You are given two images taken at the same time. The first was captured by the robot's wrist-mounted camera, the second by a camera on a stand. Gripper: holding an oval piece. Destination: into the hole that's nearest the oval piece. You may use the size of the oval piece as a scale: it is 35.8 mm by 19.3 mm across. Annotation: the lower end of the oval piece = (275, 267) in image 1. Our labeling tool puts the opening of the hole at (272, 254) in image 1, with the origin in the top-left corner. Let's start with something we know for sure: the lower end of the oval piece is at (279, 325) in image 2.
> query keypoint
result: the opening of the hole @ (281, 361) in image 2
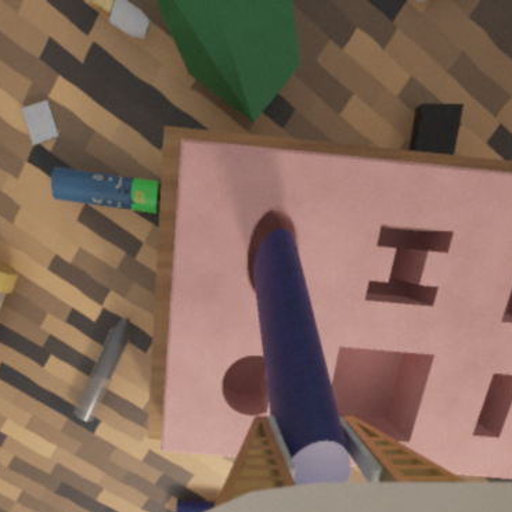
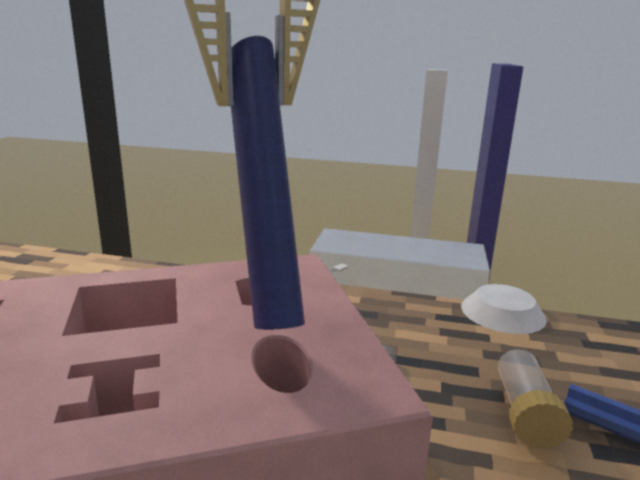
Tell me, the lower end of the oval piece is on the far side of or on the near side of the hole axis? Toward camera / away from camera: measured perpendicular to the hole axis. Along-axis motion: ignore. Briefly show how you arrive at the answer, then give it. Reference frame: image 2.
Tip at (279, 325), hole at (281, 361)
Gap along the axis ≈ 14.1 mm
Pushed straight in, it lands at (278, 354)
Its miss has a component of 6.6 px to the far side
Scale that way ≈ 1.41 px/mm
Offset = 6.6 / 1.41 = 4.7 mm
Final answer: far side
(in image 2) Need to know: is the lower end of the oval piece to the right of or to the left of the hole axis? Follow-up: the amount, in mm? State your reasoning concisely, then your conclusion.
Tip at (279, 325), hole at (281, 361)
Gap along the axis ≈ 14.1 mm
Pushed straight in, it lands at (278, 354)
Its miss has a component of 2.8 px left
Scale that way ≈ 2.42 px/mm
Offset = 2.8 / 2.42 = 1.2 mm
Final answer: 1.2 mm left
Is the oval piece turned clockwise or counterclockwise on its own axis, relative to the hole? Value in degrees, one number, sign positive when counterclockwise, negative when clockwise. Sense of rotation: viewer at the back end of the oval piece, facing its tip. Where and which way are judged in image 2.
5
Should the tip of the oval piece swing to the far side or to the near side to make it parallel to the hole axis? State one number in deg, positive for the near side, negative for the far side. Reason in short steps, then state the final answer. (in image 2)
If it were straight, the oval piece would be seen about 59° from end-on
It's seen about 85° from end-on
Its back end leans 85 - 59 = 26° to the far side, so its tip points to the near side
Final answer: -26
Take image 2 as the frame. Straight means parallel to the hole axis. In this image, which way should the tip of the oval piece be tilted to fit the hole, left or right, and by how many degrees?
Left, 6 degrees
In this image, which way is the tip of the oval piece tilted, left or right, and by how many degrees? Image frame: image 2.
Right, 6 degrees
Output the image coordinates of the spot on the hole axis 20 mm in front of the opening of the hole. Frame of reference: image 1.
(279, 256)
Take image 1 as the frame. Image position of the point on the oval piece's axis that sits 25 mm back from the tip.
(281, 300)
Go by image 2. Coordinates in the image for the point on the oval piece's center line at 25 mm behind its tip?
(272, 264)
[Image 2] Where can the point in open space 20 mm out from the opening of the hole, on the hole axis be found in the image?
(281, 318)
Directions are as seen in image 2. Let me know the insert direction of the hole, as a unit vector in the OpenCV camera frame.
[-0.03, 0.94, 0.35]
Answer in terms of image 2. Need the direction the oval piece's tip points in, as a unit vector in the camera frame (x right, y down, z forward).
[0.12, 0.99, -0.08]
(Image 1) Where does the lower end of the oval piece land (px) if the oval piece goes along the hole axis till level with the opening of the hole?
(270, 265)
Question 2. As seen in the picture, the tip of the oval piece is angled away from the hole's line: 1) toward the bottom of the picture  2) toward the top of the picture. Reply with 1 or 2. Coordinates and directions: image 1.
2
